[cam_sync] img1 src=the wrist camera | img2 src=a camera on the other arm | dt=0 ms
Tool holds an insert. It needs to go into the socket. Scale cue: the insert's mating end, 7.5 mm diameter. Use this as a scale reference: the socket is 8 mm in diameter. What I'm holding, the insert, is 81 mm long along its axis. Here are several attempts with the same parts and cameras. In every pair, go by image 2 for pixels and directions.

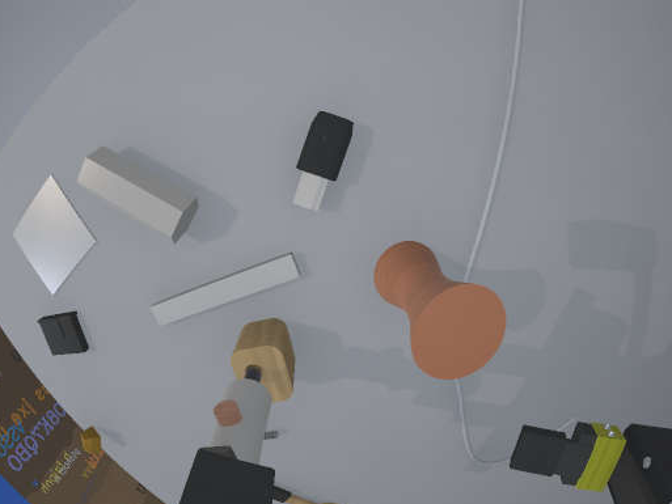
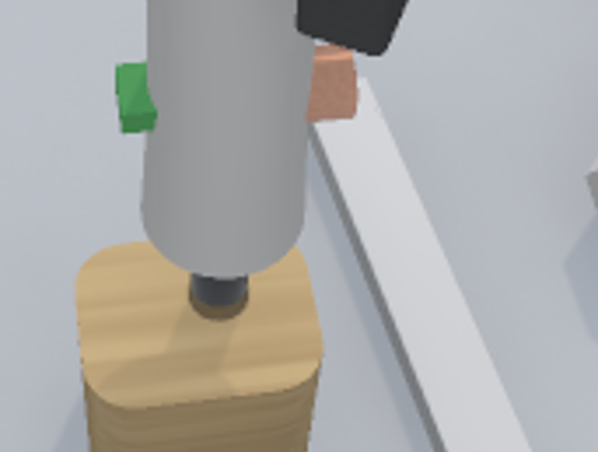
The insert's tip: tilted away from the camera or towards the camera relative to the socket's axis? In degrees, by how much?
0 degrees

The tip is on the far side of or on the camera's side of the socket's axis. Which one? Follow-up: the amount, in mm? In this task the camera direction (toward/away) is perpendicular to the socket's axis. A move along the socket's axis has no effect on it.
0.0 mm

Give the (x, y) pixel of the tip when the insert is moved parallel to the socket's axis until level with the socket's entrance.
(218, 293)

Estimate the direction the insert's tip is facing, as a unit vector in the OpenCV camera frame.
[-0.04, 0.62, 0.78]

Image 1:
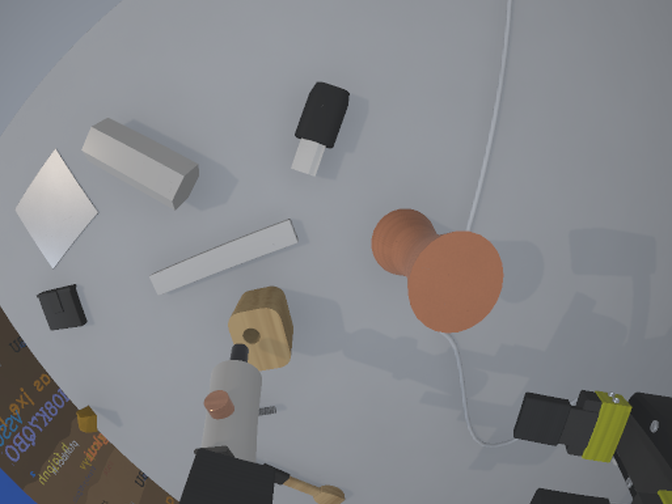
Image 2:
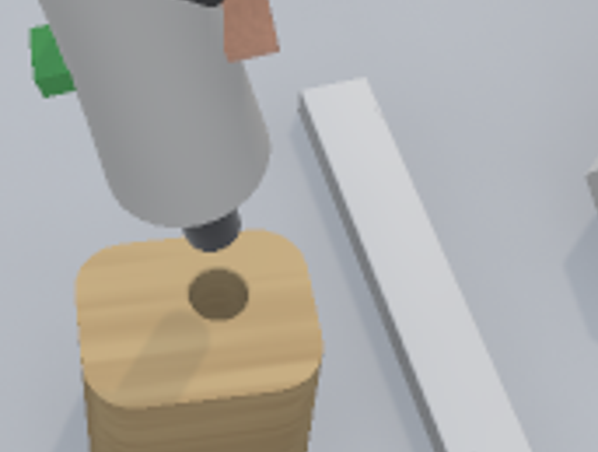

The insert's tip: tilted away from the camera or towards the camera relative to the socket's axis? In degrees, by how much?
Away, 4 degrees

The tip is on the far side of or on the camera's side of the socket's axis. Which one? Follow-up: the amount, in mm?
Far side, 3.6 mm

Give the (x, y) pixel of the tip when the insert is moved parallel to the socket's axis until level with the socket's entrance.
(211, 270)

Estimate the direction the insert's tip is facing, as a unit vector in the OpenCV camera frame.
[0.16, 0.56, 0.81]

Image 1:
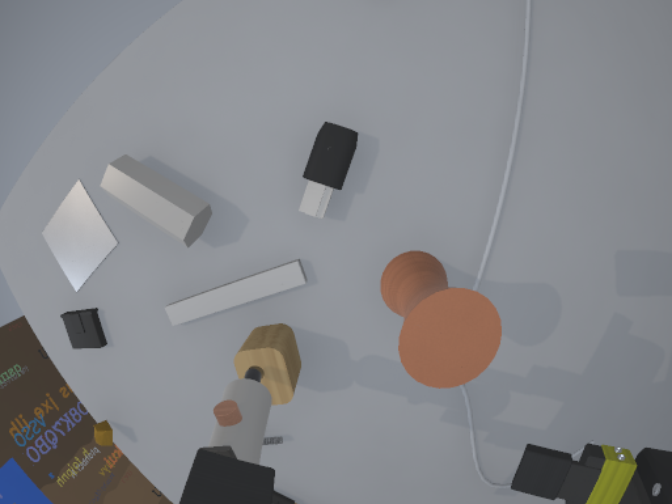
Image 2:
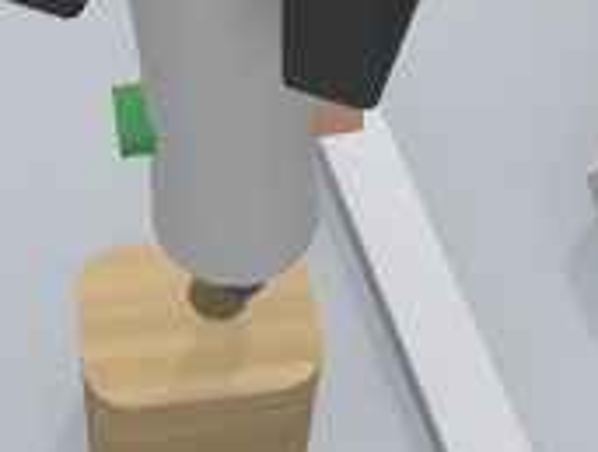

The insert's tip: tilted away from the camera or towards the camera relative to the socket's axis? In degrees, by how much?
Away, 6 degrees

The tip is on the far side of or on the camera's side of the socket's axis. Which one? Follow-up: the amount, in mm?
Camera's side, 0.5 mm

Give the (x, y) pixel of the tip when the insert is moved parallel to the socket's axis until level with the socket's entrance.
(237, 297)

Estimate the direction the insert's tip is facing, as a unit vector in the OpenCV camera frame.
[0.02, 0.53, 0.85]
